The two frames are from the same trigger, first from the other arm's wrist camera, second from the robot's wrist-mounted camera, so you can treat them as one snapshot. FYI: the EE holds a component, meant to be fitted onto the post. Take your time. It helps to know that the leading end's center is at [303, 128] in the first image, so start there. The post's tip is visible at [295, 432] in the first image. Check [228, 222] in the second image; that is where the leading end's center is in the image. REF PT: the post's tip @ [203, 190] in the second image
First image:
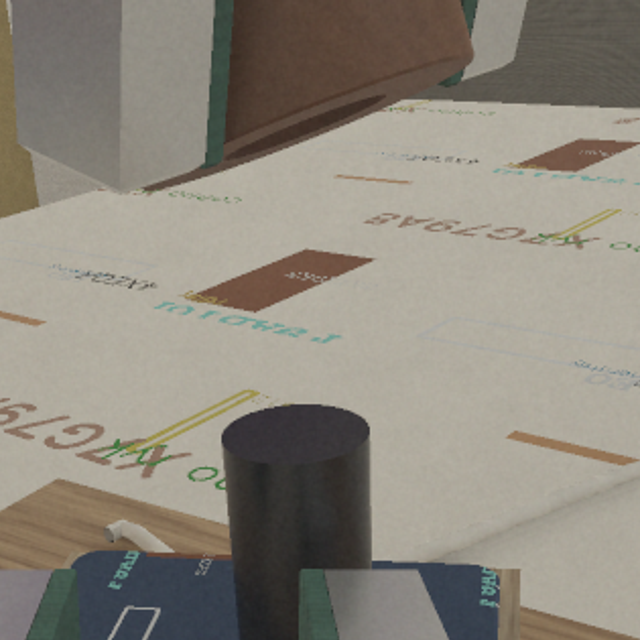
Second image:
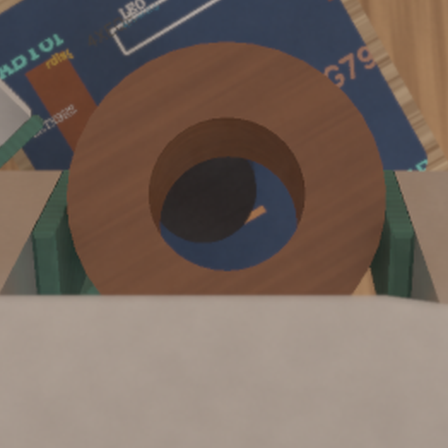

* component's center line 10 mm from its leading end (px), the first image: [270, 21]
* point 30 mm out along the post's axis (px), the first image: [279, 139]
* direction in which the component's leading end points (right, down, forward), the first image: [0.34, 0.90, 0.27]
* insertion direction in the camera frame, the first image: [0.08, 0.85, 0.53]
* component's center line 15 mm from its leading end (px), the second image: [227, 195]
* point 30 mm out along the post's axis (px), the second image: [195, 225]
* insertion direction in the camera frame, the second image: [-0.02, -0.16, 0.99]
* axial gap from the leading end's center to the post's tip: 30 mm
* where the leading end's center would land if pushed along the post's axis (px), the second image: [229, 188]
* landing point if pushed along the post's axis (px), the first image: [316, 419]

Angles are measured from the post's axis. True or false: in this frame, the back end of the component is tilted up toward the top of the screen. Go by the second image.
True

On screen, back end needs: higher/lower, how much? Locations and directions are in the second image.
Lower, 21°

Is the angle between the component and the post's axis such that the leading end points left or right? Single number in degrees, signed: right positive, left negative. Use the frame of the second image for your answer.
0

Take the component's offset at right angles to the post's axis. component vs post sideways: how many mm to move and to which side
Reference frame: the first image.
2 mm, left

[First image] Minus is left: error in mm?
2 mm
